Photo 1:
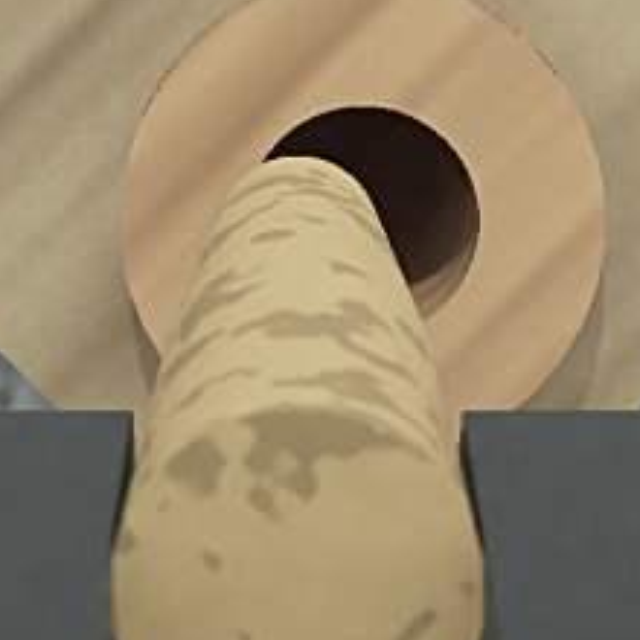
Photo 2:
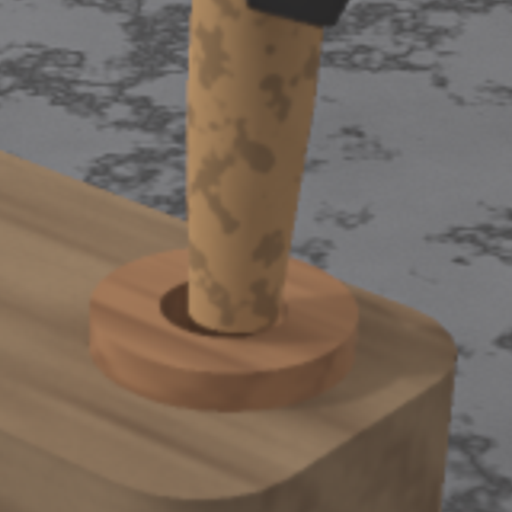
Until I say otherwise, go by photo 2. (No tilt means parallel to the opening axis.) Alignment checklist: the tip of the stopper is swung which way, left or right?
left

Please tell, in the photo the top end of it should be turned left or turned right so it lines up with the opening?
left

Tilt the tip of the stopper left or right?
Right

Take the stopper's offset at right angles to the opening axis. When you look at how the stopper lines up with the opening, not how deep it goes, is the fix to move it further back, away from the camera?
Yes

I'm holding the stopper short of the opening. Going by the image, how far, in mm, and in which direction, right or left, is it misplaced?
0.9 mm, right

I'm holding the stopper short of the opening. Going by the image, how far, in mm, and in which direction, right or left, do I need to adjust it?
0.9 mm, left
